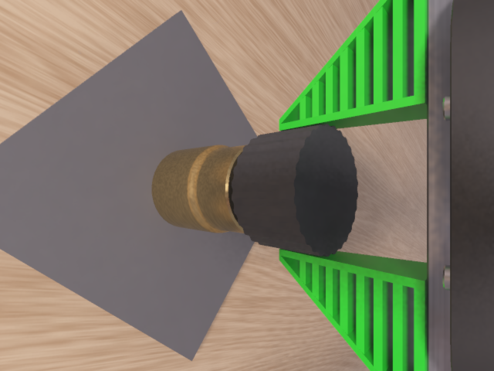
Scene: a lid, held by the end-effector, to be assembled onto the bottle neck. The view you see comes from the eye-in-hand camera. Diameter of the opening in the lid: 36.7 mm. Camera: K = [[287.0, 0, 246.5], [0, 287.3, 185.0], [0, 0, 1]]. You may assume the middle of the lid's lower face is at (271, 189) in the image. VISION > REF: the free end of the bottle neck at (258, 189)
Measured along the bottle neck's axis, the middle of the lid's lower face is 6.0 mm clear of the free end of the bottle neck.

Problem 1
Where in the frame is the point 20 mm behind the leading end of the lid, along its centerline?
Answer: (320, 190)
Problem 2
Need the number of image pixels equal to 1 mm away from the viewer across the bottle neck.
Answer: 1.6
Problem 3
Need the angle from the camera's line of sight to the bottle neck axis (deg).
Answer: 51 deg
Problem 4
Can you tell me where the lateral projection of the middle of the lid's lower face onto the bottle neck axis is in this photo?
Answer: (271, 189)
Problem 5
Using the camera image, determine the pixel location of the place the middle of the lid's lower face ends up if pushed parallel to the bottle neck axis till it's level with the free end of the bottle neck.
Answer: (259, 189)
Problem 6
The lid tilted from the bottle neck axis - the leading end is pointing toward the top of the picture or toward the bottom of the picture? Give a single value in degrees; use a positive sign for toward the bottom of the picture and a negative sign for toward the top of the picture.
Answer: 0
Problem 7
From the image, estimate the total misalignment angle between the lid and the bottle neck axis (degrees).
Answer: 2 deg
